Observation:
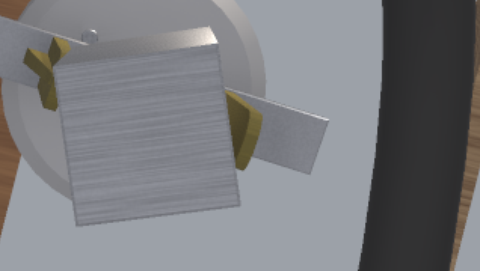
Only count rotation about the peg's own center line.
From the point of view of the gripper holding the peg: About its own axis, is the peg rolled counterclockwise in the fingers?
No
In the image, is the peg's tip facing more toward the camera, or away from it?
Toward
